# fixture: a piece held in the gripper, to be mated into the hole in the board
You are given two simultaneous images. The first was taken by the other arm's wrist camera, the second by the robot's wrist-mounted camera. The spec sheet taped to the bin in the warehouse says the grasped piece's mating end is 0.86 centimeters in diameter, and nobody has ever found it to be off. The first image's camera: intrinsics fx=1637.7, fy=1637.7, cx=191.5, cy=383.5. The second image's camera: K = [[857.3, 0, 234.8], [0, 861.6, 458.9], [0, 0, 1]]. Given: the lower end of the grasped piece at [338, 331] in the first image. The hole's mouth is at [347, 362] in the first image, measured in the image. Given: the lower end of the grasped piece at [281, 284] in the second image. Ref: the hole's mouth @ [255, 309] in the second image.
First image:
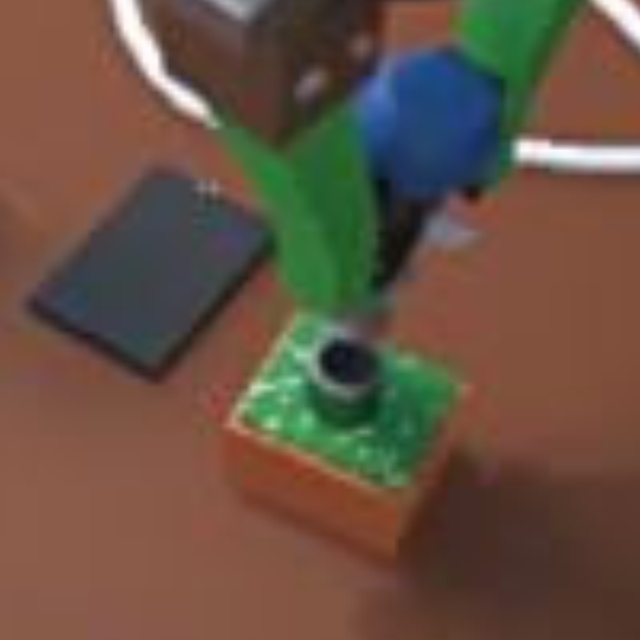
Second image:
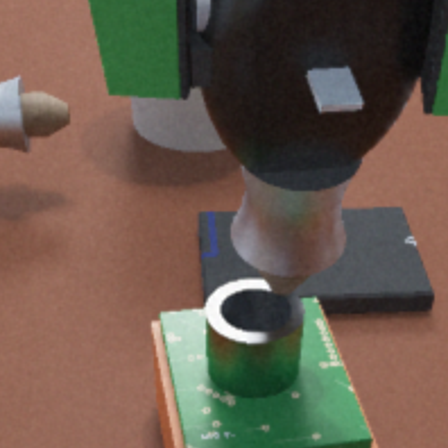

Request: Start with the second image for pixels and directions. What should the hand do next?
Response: Tilt the piece's back end 2° left and 9° farther from the camera, pivoting on its tip. Move the piece 3.4 mm left and 4.7 mm closer to the camera. Then push it straight in.
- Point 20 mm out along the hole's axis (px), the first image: [358, 287]
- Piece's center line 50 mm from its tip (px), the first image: [420, 144]
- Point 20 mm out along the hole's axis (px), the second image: [261, 172]
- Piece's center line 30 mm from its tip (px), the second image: [307, 85]
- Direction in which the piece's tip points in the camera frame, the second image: [-0.05, 0.54, 0.84]
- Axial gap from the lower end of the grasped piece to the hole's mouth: 0.9 mm
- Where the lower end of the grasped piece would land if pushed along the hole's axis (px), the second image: [281, 289]
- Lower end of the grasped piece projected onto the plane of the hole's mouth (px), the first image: [338, 334]
